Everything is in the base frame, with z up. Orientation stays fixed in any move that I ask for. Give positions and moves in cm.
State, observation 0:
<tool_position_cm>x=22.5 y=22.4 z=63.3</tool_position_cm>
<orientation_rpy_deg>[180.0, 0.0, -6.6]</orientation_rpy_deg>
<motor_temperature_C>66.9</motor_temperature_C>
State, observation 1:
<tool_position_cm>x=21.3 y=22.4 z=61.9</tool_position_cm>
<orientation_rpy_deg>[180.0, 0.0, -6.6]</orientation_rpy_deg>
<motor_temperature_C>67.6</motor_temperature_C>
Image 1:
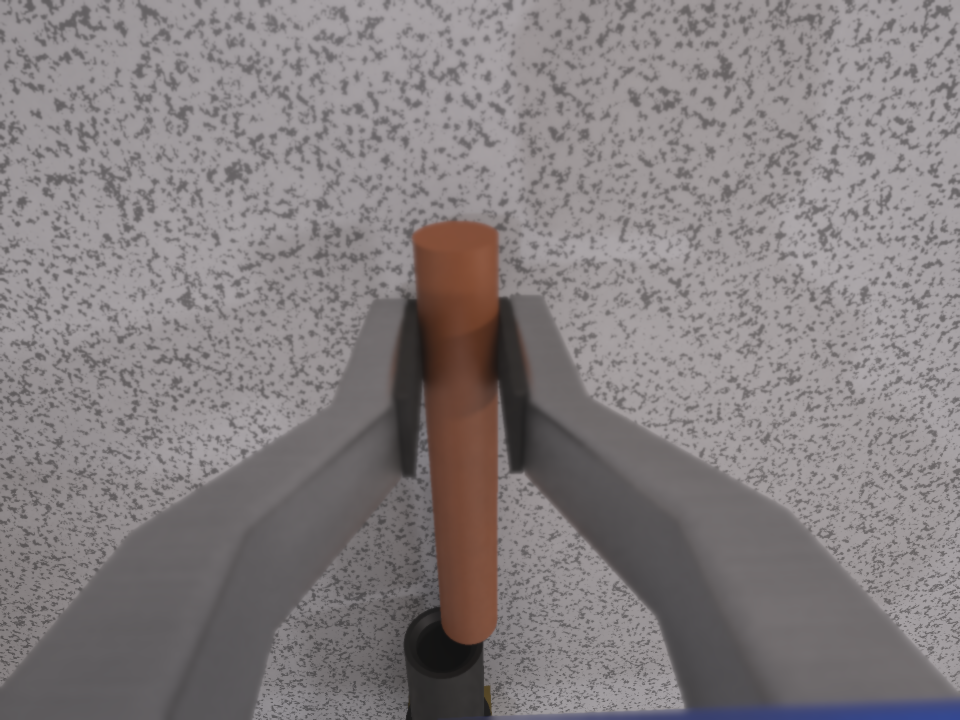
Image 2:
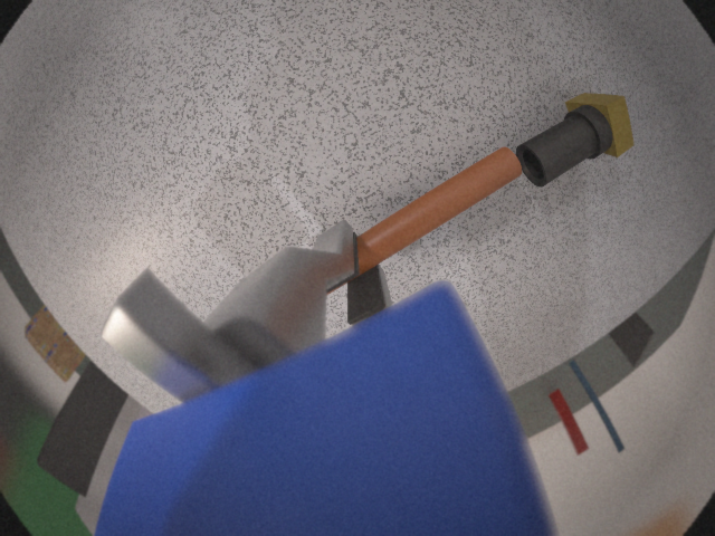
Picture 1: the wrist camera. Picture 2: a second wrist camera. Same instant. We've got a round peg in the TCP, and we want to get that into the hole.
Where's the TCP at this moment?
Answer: x=21.3 y=22.4 z=61.9

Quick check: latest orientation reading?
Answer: [180.0, 0.0, -6.6]

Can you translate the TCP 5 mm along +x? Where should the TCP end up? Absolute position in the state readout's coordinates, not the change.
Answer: x=21.8 y=22.4 z=61.9
